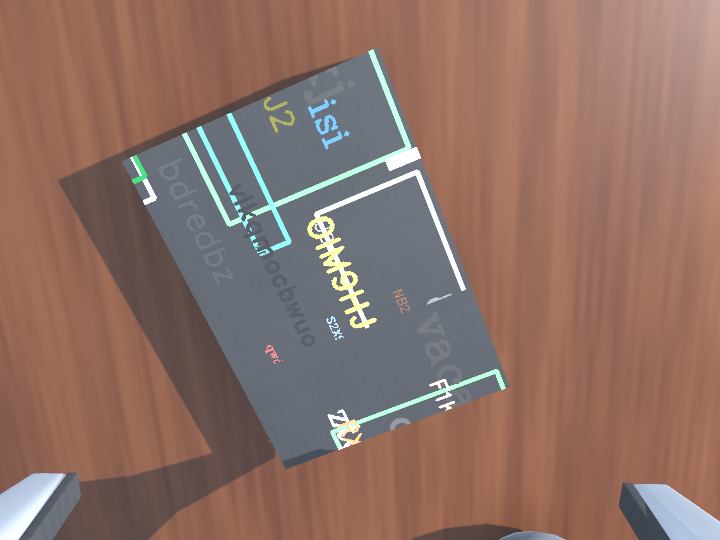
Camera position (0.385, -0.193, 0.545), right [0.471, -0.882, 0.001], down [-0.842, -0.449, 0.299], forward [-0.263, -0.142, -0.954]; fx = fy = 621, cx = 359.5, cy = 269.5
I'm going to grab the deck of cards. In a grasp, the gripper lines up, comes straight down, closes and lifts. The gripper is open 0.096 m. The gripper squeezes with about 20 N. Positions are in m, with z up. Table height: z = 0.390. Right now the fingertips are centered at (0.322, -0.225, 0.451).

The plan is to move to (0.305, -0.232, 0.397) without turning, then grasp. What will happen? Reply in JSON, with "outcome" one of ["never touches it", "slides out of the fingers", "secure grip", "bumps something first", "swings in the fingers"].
{"outcome": "slides out of the fingers"}
